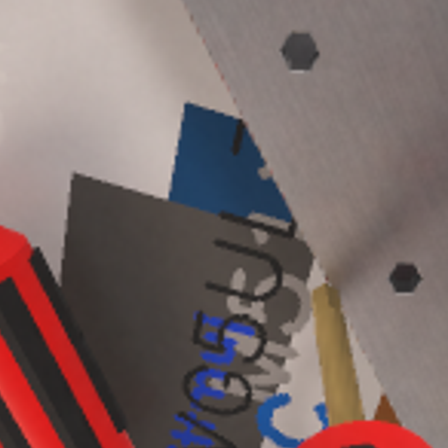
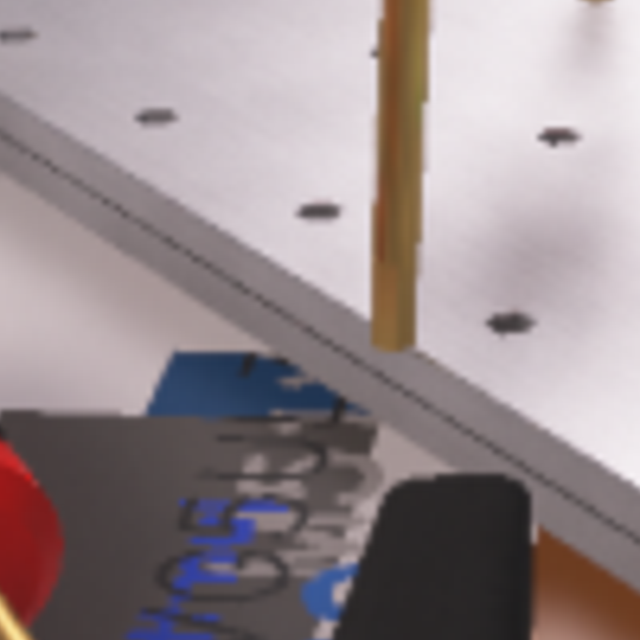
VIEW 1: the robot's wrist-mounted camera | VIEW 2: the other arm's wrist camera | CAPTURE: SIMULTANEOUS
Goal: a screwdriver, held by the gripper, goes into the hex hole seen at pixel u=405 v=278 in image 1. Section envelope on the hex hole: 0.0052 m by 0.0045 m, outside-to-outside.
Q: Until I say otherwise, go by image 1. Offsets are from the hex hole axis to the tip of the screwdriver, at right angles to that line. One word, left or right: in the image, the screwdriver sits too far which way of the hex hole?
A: left
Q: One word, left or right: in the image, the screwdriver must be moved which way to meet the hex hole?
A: right
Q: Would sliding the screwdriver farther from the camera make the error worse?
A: Yes
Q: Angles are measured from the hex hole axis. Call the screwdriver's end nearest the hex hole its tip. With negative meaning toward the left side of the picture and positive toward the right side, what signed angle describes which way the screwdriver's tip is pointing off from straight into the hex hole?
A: -4°
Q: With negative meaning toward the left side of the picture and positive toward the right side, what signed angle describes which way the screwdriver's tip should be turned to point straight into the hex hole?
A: +4°
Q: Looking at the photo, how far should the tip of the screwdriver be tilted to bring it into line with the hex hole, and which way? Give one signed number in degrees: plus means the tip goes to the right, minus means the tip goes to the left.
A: 4°
